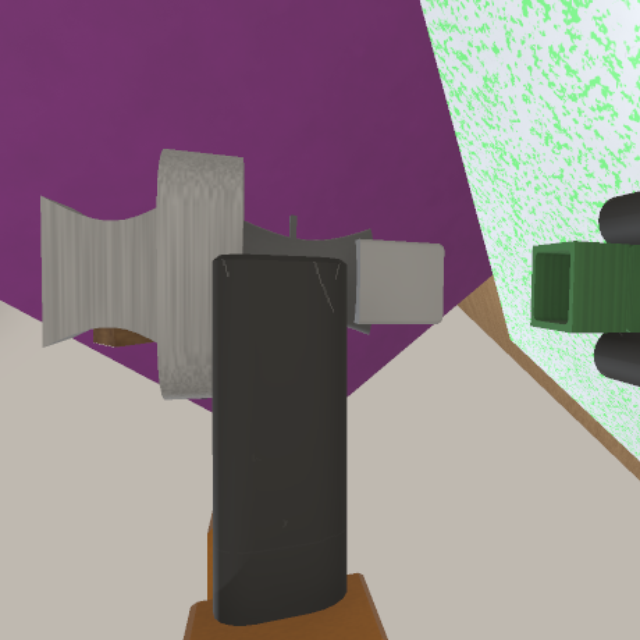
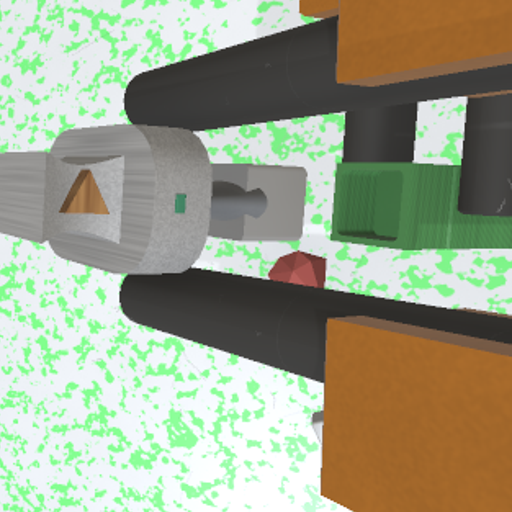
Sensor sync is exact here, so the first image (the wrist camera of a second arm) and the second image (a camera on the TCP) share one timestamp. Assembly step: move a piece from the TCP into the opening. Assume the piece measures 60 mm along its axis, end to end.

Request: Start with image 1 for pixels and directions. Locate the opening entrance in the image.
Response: (550, 286)

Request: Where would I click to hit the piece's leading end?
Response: (432, 283)

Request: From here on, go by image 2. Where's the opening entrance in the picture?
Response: (368, 204)

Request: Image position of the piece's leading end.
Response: (277, 202)

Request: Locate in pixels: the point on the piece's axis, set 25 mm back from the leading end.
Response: (179, 199)

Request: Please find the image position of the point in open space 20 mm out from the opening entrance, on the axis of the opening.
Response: (301, 202)

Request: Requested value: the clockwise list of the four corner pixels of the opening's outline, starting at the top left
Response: (341, 169), (404, 170), (397, 242), (336, 234)

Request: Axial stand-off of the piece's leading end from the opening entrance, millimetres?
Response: 26.7 mm

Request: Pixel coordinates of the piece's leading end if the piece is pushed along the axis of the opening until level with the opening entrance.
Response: (368, 204)

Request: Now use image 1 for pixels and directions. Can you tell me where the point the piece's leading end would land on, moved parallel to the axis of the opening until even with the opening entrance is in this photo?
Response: (550, 286)

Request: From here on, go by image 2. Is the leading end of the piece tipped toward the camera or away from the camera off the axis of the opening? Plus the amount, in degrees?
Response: 0°

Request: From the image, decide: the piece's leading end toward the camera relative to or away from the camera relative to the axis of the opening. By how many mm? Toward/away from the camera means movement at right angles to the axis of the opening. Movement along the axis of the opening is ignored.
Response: 0.0 mm
